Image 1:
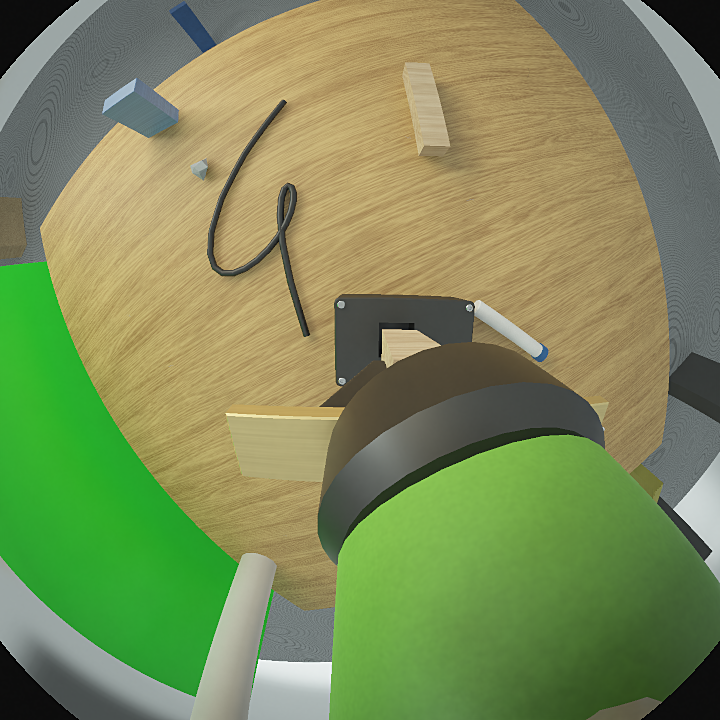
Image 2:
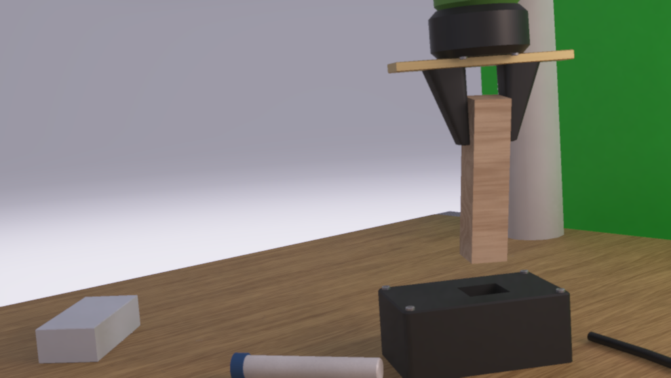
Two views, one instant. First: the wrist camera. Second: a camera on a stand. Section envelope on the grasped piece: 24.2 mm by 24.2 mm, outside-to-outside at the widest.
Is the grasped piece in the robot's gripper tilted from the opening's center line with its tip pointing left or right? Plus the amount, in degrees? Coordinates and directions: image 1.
2 degrees right

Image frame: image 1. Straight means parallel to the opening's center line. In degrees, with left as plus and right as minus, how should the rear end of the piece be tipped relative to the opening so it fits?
-2°

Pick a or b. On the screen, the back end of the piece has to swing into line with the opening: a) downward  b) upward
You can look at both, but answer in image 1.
a

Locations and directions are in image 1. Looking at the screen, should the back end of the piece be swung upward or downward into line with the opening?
downward
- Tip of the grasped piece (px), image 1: (399, 346)
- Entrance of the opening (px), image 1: (396, 340)
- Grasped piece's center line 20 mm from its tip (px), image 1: (401, 351)
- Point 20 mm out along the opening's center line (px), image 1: (399, 346)
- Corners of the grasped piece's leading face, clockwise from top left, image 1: (382, 329), (416, 330), (415, 363), (381, 363)
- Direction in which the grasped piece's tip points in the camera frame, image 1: [0.04, -0.20, 0.98]
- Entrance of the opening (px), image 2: (483, 289)
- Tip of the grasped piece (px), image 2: (482, 257)
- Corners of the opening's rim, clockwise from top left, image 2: (456, 287), (495, 283), (510, 291), (470, 296)
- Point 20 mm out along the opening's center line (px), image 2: (481, 260)
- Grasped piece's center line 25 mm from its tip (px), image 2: (483, 220)
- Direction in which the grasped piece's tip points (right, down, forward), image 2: [0.01, 0.98, 0.20]
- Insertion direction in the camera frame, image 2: [0.07, 0.99, 0.13]
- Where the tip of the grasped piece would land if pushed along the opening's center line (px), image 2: (484, 289)
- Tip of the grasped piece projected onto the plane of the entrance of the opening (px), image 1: (395, 340)

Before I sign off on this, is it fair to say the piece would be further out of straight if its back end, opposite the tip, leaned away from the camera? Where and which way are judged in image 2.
No

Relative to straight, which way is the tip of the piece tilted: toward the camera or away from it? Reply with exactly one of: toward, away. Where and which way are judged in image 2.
away
